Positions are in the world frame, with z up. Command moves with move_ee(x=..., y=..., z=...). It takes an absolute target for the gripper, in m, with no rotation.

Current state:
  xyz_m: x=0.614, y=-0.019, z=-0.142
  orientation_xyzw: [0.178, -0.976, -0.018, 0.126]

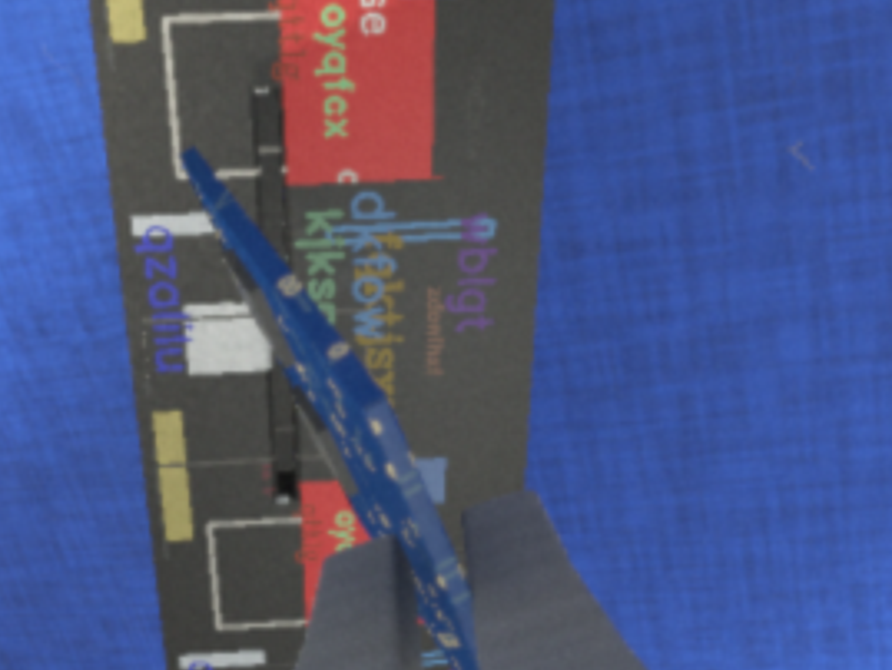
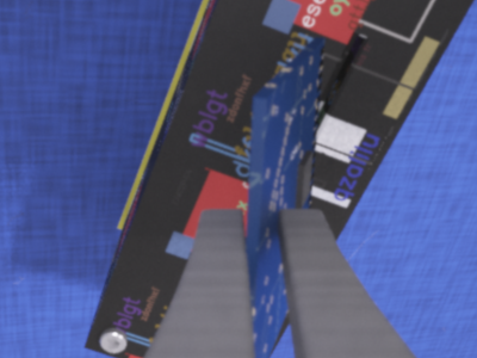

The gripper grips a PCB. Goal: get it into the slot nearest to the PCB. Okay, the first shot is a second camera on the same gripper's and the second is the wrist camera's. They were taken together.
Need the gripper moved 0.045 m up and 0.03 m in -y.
move_ee(x=0.614, y=-0.049, z=-0.097)
